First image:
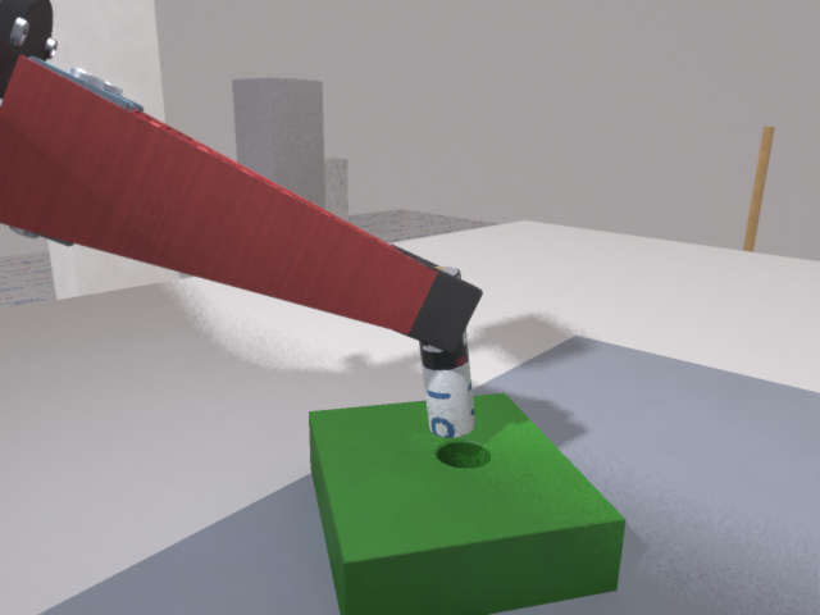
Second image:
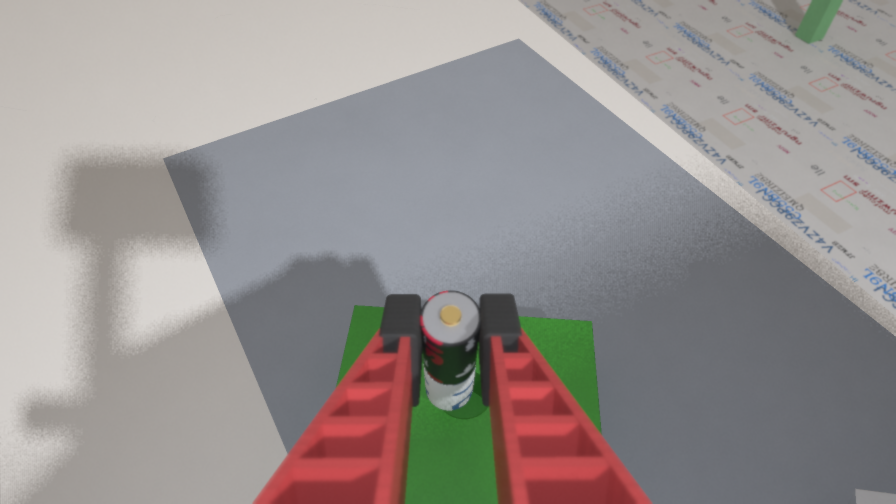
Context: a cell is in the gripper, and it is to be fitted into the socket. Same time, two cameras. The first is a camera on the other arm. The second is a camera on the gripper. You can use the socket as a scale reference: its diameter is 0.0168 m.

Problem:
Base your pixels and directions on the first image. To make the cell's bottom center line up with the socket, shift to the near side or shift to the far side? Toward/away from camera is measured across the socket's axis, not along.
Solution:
near side
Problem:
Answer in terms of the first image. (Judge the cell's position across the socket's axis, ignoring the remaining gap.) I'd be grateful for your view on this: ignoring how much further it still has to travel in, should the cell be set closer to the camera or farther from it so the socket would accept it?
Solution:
closer
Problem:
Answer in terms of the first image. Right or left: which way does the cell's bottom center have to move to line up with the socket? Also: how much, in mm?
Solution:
3.8 mm right
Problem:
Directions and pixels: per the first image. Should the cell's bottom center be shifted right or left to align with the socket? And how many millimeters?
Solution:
3.8 mm right
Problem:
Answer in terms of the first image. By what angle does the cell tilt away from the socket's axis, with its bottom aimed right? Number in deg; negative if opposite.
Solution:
7
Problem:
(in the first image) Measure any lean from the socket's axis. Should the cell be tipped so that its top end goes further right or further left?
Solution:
right
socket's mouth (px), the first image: (463, 453)
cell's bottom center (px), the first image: (452, 426)
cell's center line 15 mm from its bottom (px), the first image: (447, 383)
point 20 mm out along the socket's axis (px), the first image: (466, 393)
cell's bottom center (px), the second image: (449, 387)
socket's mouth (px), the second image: (463, 392)
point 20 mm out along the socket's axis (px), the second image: (464, 360)
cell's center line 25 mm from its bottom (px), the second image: (449, 357)
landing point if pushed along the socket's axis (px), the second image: (449, 398)
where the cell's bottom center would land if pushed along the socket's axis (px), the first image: (451, 447)
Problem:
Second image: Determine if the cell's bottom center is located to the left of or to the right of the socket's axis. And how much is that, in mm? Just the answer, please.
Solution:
4.6 mm left
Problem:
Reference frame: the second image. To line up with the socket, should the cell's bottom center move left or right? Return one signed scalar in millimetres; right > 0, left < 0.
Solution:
4.6
